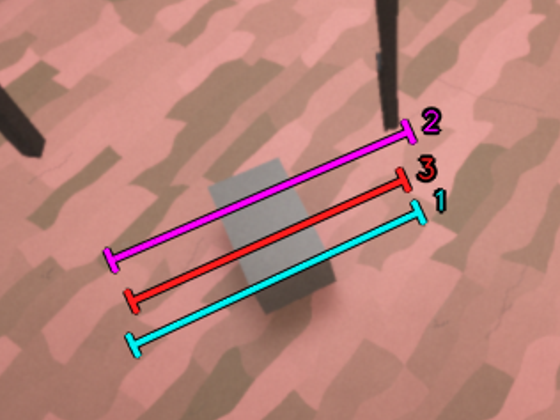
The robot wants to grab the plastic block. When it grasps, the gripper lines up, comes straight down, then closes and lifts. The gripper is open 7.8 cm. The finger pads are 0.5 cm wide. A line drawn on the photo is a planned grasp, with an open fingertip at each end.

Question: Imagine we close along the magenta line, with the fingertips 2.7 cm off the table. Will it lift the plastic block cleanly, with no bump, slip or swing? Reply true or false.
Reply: false
